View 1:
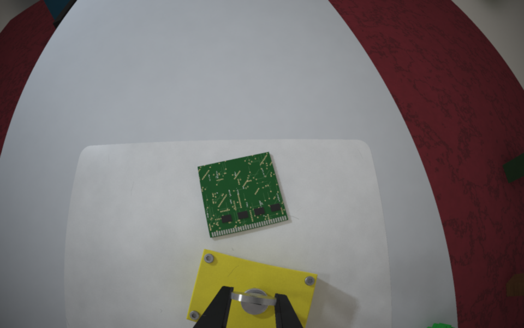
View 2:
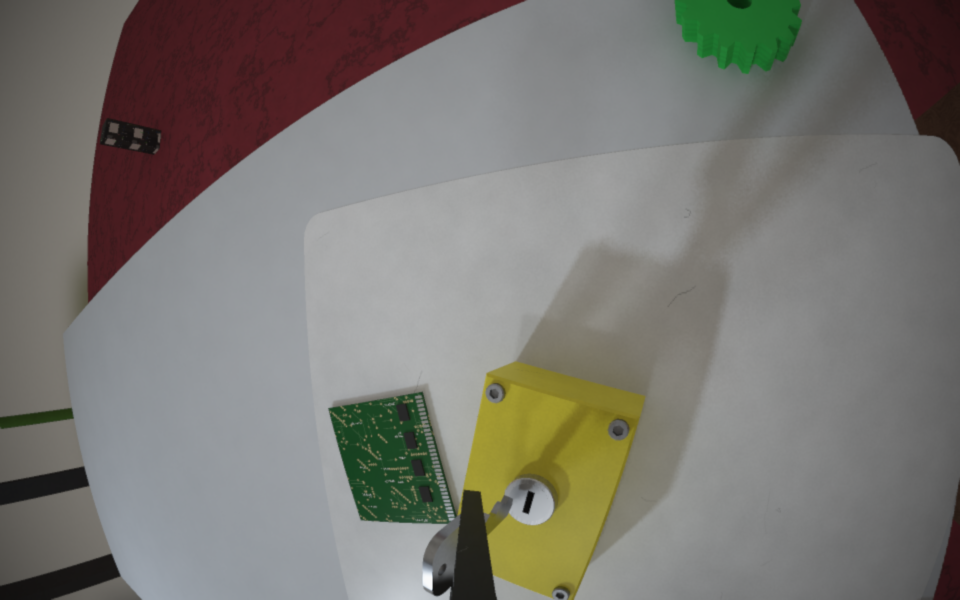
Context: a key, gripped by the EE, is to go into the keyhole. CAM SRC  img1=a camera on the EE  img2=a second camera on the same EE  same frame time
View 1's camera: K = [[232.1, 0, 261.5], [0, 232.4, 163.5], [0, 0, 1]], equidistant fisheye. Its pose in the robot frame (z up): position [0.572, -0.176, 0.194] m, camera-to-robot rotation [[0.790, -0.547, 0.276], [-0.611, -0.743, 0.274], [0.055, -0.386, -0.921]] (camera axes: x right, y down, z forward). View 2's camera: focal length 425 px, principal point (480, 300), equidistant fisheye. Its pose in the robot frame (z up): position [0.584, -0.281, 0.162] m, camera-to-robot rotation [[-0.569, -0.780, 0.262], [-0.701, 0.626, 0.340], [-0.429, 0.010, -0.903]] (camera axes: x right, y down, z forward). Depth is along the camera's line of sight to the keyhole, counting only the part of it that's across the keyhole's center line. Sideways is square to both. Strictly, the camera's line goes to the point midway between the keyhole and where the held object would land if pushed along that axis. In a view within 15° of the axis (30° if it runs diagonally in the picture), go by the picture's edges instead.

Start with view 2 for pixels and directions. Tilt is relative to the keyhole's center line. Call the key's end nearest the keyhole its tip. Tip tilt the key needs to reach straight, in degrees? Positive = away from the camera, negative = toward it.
+7°

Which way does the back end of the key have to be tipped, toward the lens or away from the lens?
Toward the lens

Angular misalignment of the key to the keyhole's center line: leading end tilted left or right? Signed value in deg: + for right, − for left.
3

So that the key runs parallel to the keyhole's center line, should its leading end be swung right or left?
left

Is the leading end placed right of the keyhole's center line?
no

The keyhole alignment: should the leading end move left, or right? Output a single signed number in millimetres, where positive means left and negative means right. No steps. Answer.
-5.4

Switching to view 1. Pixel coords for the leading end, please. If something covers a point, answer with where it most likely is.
(257, 294)

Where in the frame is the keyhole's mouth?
(254, 302)

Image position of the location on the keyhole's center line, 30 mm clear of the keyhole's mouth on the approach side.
(256, 312)

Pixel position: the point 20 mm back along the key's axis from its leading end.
(255, 296)

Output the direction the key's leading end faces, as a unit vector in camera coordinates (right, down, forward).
[0.03, 0.49, 0.87]

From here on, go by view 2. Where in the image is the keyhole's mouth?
(528, 502)

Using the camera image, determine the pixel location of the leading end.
(509, 500)

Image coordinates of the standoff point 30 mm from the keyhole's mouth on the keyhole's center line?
(493, 545)

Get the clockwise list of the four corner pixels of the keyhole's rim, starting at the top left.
(528, 490), (535, 492), (528, 514), (522, 512)

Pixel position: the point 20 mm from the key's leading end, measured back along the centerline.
(478, 530)

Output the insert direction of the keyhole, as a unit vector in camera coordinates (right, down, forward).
[0.43, -0.01, 0.90]

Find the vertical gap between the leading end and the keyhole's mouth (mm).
3.3 mm

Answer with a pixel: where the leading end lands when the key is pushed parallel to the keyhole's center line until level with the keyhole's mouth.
(513, 497)

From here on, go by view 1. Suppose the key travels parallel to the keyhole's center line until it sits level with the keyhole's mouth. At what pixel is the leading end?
(256, 294)

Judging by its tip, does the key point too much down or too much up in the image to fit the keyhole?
down

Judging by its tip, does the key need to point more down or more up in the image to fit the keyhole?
up
